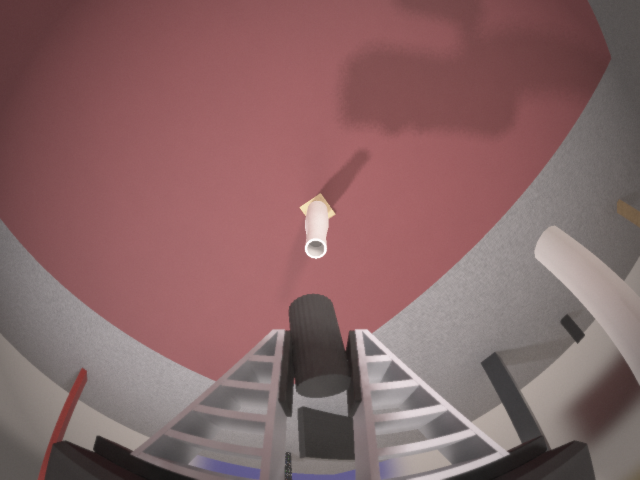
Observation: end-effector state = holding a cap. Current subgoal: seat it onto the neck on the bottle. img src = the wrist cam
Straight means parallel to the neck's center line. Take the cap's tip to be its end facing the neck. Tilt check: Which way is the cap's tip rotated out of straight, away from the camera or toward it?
The tip is rotated 10° toward the camera.
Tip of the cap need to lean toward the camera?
No
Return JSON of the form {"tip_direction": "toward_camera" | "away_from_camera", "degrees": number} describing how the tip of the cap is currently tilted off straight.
{"tip_direction": "toward_camera", "degrees": 10}
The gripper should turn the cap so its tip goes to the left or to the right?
So the tip goes to the right.
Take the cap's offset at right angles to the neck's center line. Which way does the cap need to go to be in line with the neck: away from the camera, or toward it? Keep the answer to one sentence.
It needs to go toward the camera.
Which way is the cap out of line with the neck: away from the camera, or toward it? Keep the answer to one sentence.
It is out of line away from the camera.
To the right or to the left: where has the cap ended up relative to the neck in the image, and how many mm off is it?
To the left, 0.9 mm
